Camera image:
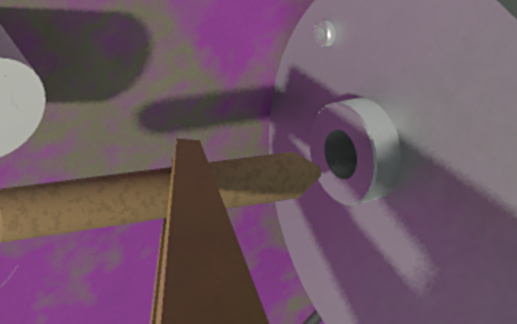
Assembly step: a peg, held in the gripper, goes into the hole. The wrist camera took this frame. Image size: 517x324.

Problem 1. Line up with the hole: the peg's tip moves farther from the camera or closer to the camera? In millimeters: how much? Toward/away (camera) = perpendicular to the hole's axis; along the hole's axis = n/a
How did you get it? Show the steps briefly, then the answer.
Tip at (317, 171), hole at (340, 154)
Gap along the axis ≈ 7.0 mm
Pushed straight in, it lands at (346, 165)
Its miss has a component of 3.4 px closer to the camera
Scale that way ≈ 3.14 px/mm
Offset = 3.4 / 3.14 = 1.1 mm
Answer: Farther, 1.1 mm
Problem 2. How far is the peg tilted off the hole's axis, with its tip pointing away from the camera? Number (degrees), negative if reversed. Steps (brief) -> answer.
If it were straight, the peg would be seen about 55° from end-on
It's seen about 57° from end-on
Its rear end leans 57 - 55 = 2° farther from the camera, so its tip points closer to the camera
Answer: -2
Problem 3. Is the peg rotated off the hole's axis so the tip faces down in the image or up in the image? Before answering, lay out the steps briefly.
Tip at (317, 171)
50 mm back along its center line: (73, 205)
If it were straight, that would be at (80, 225)
The difference has a component of 20.7 px up in the image
At about 5.8 px/mm, that's 20.7 / 5.8 = 3.6 mm
Its rear end leans asin(3.6 / 50) = 4° that way, so its tip points down in the image
Answer: Down
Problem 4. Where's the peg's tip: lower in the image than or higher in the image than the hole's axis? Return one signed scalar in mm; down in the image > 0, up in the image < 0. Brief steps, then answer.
Tip at (317, 171), hole at (340, 154)
Gap along the axis ≈ 7.0 mm
Pushed straight in, it lands at (346, 165)
Its miss has a component of 11.8 px down in the image
Scale that way ≈ 5.06 px/mm
Offset = 11.8 / 5.06 = 2.3 mm
Answer: 2.3
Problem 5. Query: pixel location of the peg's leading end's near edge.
(321, 171)
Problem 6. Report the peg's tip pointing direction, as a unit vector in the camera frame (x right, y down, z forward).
[0.92, -0.12, 0.37]
